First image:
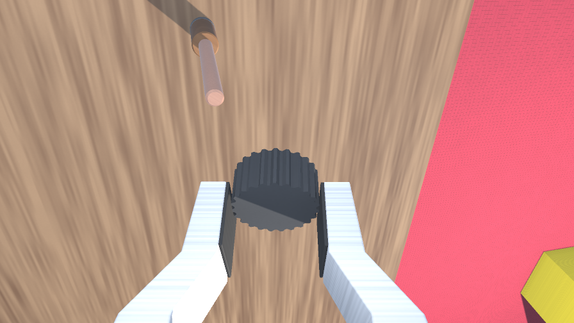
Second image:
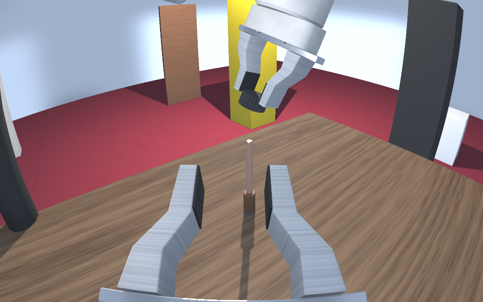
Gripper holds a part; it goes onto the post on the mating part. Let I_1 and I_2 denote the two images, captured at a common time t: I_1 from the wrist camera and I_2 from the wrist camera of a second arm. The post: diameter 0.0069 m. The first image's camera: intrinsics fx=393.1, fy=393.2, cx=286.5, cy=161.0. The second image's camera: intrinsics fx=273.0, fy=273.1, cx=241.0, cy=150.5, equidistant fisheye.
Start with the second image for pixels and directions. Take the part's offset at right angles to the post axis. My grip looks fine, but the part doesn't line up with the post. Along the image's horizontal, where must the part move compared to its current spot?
To the left of it.
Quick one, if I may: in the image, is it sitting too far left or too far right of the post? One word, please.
right
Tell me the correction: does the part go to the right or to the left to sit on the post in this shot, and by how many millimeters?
To the left, 2 millimeters
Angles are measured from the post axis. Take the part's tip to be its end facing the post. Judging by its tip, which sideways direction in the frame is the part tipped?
Left
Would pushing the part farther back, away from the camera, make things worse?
Yes
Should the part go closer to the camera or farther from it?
Closer
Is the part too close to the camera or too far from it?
Too far
